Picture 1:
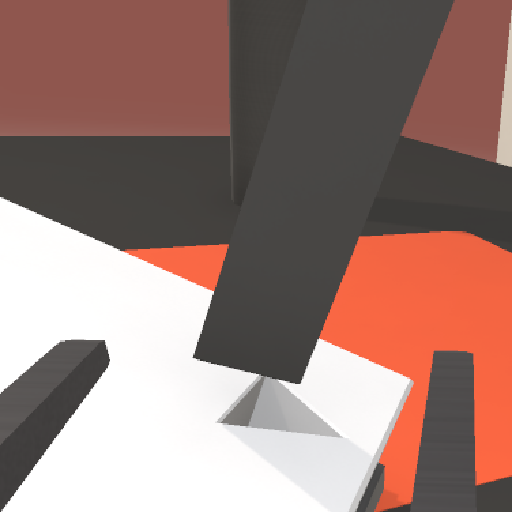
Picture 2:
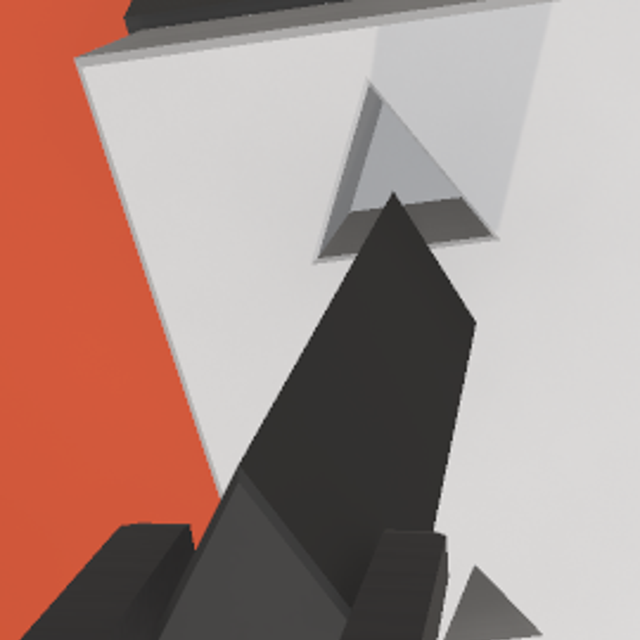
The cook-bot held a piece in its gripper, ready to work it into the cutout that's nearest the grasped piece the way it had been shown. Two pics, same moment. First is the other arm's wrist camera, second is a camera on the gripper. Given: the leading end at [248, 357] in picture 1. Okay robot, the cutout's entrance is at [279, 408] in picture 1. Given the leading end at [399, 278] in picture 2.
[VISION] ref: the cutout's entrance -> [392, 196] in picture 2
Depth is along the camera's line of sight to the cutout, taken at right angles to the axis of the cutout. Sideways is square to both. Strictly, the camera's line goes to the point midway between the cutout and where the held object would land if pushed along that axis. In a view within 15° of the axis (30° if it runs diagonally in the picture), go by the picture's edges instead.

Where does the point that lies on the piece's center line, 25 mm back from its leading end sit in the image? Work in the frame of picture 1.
[280, 265]
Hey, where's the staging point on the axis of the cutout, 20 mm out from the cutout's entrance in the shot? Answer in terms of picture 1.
[305, 338]
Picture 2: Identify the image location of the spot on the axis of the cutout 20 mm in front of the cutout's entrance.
[372, 229]
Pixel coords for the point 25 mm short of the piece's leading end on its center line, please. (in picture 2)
[379, 326]
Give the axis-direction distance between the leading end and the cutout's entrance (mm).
9.4 mm
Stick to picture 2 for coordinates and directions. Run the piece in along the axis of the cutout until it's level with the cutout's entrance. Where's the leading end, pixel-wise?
[407, 261]
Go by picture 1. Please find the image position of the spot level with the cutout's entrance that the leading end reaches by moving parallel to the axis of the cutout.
[237, 389]
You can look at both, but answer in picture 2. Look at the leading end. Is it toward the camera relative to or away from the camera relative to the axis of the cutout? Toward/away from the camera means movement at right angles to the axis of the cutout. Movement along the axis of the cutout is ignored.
away
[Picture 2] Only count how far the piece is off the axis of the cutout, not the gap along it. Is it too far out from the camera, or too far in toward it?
Too far out from the camera, 8.3 mm.
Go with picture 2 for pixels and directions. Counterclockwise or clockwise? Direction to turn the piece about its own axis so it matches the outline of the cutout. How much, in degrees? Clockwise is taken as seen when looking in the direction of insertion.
counterclockwise, 9°
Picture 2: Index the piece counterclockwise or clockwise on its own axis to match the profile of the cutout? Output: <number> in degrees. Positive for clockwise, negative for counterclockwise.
-9
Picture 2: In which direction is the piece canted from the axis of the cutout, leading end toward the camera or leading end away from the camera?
away
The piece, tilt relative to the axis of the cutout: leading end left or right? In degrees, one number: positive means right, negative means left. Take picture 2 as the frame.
-1
